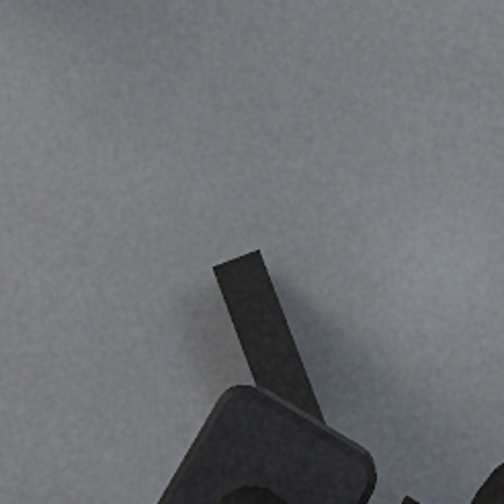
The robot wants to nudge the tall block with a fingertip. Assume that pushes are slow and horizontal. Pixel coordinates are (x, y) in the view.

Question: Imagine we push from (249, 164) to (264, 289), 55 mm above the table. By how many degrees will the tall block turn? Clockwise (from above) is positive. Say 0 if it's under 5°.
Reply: 0
